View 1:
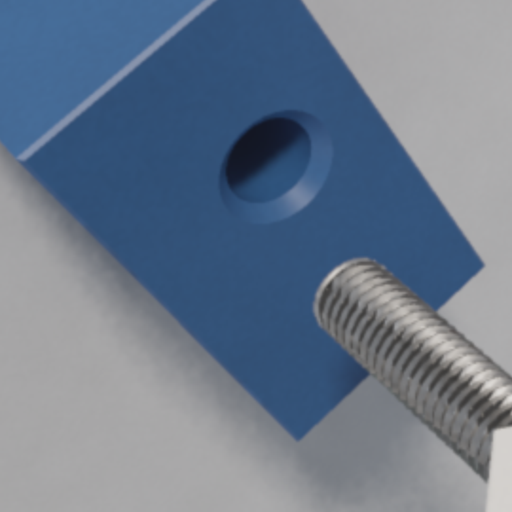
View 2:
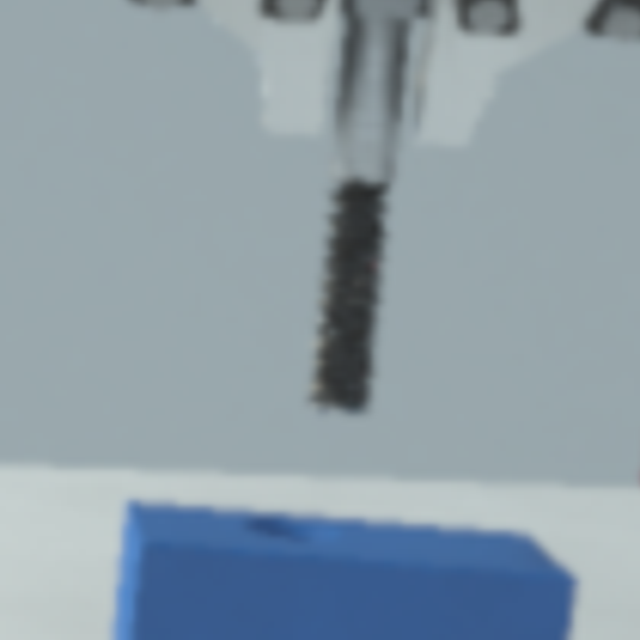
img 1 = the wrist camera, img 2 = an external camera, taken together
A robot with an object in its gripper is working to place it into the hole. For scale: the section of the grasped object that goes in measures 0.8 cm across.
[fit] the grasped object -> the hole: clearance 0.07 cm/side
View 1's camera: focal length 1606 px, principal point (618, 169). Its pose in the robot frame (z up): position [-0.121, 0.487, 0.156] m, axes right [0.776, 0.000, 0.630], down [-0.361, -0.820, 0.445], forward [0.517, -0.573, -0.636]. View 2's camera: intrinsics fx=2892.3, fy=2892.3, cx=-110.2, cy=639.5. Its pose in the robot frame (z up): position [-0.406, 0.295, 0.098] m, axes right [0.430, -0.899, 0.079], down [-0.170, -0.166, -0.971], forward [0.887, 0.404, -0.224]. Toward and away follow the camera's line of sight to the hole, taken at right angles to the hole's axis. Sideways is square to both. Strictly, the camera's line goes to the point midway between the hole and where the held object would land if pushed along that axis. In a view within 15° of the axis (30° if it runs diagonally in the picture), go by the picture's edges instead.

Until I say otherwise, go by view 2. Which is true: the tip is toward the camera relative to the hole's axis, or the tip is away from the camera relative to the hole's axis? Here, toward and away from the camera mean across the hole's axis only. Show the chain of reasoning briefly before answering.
View 2: tip at (338, 408), hole at (292, 529)
View 1: tip at (349, 293), hole at (277, 167)
Let g be the gap along the axis, d the offset away from view 2's camera, and s the offset to the right in view 2
s ≈ 3.9 mm
In view 2 it looks 15.0 mm out along the axis: 0.98 g + 0.17 d = 15.0
In view 1 it looks 4.2 mm across the axis (down is positive): -0.96 d + 0.26 s = 4.2
Solving: g = 15.9 mm, d = -3.3 mm
So: toward
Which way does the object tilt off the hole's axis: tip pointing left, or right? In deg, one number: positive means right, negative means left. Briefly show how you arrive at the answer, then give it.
Tip at (338, 408)
30 mm back along its center line: (363, 158)
If it were straight, that would be at (367, 158)
The difference has a component of 3.3 px left
At about 8.52 px/mm, that's 3.3 / 8.52 = 0.4 mm
Its rear end leans asin(0.4 / 30) = 1° that way, so its tip points right
So: +1
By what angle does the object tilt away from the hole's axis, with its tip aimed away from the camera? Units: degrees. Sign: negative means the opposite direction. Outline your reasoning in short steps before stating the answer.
If it were straight, the object would be seen about 82° from end-on
It's seen about 83° from end-on
Its rear end leans 83 - 82 = 1° away from the camera, so its tip points toward the camera
So: -1
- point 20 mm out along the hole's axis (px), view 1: (387, 267)
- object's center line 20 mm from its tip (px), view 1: (475, 407)
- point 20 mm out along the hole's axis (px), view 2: (310, 368)
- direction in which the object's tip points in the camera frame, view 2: [-0.07, 0.98, 0.21]
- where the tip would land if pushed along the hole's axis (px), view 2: (323, 537)
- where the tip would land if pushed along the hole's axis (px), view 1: (264, 214)
